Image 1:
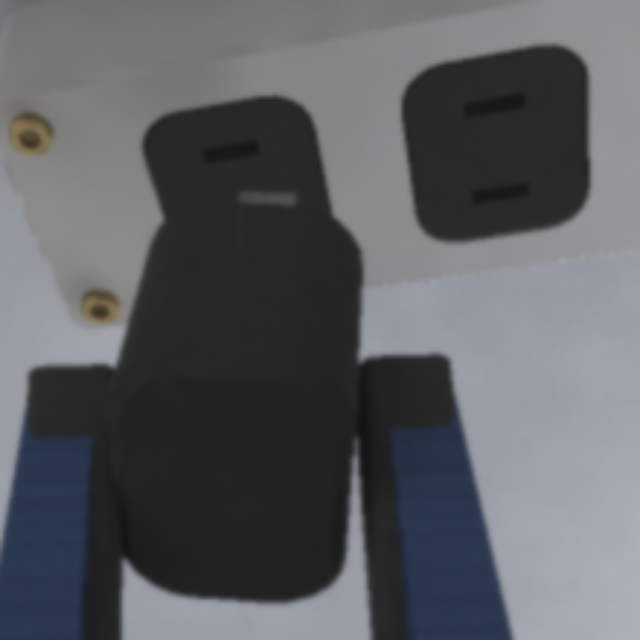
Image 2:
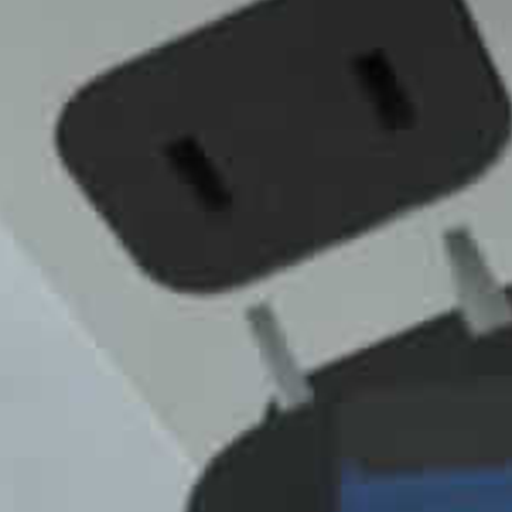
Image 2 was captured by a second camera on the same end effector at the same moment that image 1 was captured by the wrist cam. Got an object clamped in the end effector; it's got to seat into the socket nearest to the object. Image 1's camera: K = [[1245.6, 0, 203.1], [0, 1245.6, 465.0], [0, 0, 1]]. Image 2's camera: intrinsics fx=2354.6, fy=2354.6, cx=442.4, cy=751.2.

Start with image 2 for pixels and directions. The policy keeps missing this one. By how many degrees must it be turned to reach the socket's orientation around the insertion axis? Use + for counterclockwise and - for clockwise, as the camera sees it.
11.5°

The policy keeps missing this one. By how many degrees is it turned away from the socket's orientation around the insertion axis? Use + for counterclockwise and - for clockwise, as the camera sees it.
-11.5°

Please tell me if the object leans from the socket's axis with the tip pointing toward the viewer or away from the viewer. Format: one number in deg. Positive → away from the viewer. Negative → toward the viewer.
4.1

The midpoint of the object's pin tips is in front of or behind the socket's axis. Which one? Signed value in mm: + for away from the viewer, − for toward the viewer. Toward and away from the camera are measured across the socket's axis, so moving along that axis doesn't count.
3.4

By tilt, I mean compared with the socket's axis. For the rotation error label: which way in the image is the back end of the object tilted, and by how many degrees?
Right, 7.4°

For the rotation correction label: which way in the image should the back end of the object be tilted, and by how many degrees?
Left, 7.4°

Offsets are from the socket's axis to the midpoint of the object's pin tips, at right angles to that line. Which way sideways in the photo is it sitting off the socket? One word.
right

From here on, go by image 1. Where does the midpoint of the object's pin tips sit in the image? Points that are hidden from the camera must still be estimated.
(267, 245)

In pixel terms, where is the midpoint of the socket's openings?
(241, 193)

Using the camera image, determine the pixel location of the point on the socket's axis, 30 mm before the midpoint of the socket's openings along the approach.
(234, 364)

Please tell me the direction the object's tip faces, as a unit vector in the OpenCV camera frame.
[0.12, -0.67, 0.73]

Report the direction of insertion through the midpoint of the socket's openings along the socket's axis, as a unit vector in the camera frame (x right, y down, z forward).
[0.04, -0.76, 0.65]

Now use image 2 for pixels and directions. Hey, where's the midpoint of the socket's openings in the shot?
(291, 134)

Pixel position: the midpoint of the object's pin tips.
(363, 300)

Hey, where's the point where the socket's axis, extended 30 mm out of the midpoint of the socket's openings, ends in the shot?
(396, 507)

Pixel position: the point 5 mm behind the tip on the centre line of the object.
(390, 353)

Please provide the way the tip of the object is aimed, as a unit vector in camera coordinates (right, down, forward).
[-0.34, -0.75, 0.57]

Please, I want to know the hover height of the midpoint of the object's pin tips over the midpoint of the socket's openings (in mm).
11.6 mm

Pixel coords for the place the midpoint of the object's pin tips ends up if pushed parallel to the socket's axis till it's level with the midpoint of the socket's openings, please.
(324, 166)

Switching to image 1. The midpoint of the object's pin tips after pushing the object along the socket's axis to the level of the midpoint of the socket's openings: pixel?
(268, 184)

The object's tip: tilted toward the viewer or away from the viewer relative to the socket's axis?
Away

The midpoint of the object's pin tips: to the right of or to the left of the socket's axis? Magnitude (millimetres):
Right, 3.3 mm

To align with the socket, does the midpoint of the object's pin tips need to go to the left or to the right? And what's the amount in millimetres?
Left, 3.3 mm
